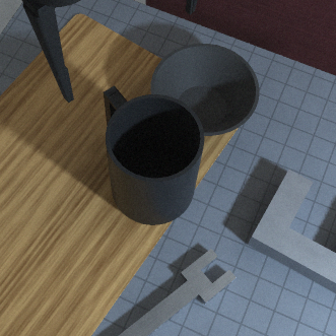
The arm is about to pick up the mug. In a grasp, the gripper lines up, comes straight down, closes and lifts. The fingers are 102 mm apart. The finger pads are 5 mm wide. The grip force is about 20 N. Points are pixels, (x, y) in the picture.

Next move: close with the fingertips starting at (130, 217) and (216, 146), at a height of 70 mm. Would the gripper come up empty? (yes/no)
yes
